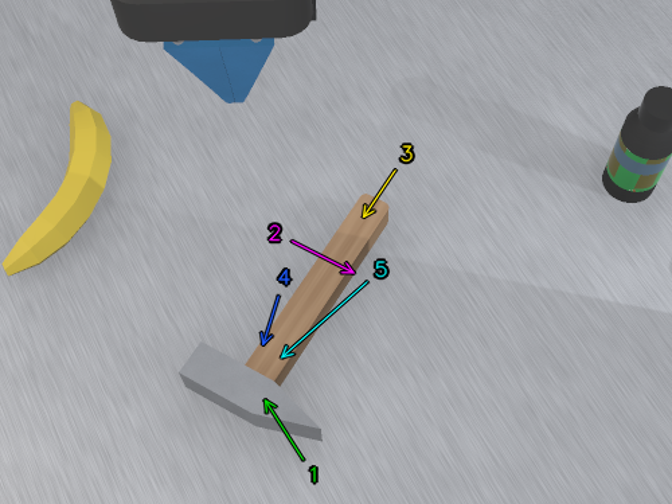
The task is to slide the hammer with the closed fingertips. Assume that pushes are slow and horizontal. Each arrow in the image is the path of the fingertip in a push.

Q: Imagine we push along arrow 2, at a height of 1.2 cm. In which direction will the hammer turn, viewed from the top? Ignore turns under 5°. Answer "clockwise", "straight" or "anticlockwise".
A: clockwise
